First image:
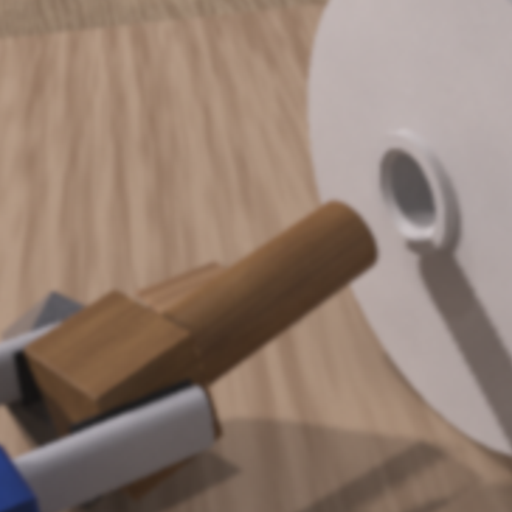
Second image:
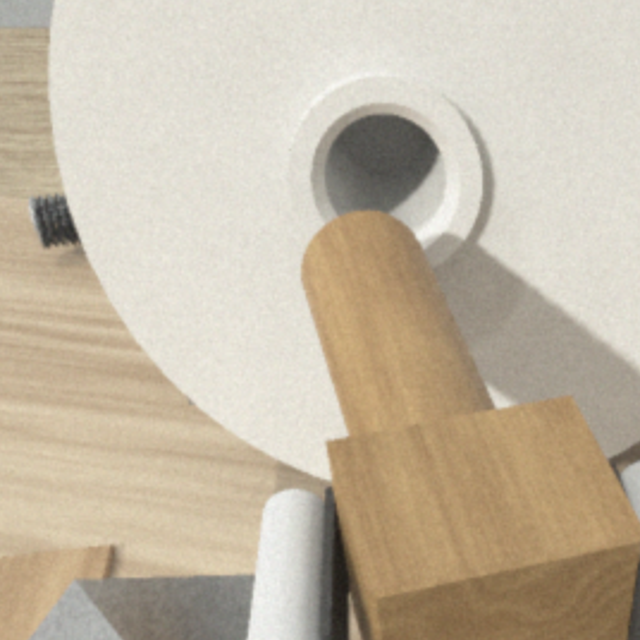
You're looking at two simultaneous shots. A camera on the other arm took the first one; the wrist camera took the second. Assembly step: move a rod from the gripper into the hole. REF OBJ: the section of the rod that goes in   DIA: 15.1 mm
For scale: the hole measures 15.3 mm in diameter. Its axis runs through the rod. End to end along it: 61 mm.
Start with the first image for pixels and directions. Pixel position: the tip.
[349, 234]
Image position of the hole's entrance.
[406, 194]
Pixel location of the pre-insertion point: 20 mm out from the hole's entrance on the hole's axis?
[315, 226]
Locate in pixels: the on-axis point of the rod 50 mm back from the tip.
[134, 384]
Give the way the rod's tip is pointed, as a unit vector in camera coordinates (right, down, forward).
[0.69, -0.45, 0.56]
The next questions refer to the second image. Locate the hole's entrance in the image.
[386, 184]
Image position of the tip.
[363, 271]
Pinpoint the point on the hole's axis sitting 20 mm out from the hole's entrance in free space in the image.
[389, 244]
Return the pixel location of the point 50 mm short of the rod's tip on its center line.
[474, 561]
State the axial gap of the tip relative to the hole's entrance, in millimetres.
11 mm
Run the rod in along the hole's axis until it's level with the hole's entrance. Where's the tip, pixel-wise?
[363, 237]
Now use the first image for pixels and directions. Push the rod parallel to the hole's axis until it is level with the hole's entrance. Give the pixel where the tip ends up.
[397, 217]
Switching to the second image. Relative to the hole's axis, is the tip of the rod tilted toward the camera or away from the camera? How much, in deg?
toward, 8.4°
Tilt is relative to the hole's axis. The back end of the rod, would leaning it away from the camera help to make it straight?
No
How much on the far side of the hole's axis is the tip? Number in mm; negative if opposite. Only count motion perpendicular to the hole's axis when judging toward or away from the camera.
7
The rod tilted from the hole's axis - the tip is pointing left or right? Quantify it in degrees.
left, 11.0°
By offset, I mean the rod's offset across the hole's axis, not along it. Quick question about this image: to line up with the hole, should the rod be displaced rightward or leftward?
It should be displaced rightward.
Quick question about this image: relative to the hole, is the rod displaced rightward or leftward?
It's displaced leftward.
